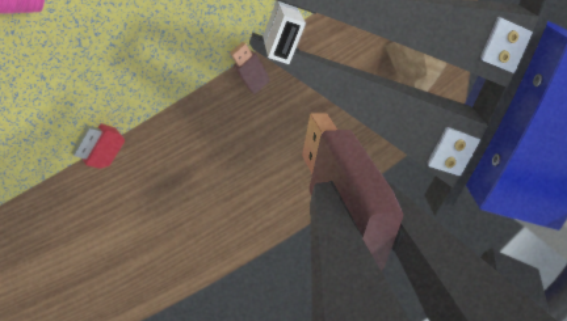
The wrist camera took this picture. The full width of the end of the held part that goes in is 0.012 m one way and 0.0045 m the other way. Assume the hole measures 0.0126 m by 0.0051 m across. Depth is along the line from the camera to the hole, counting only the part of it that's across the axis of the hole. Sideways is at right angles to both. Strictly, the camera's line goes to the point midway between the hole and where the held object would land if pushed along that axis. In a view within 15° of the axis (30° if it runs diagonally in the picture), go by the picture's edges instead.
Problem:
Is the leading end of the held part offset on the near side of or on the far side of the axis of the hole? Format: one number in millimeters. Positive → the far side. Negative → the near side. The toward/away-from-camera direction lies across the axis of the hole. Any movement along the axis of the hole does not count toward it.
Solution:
7.4
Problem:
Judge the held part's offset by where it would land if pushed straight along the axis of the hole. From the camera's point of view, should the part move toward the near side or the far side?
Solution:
Toward the near side.
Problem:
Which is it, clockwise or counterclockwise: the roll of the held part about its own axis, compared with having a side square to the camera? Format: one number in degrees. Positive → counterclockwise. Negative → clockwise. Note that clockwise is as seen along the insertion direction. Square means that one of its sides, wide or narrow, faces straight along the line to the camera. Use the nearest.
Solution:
-36
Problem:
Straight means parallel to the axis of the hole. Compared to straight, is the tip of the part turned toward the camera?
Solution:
Yes
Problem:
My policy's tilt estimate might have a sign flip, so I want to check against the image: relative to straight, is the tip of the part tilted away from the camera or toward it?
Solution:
The tip is tilted toward the camera.
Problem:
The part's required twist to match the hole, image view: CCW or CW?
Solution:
CW
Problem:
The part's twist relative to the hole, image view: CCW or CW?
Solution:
CCW
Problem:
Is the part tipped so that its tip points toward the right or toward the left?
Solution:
Its tip points toward the left.
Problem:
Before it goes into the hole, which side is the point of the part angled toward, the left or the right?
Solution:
It's angled toward the left.
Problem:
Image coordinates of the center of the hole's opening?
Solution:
[286, 40]
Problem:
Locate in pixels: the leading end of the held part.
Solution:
[314, 134]
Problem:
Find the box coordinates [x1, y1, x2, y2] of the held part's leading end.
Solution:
[301, 112, 327, 155]
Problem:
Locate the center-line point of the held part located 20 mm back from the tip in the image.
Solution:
[341, 181]
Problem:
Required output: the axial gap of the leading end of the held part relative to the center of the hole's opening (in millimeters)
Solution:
50.7 mm
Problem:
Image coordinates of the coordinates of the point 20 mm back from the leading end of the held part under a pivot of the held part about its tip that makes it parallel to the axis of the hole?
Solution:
[327, 178]
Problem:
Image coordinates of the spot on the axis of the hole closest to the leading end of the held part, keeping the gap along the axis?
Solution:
[310, 107]
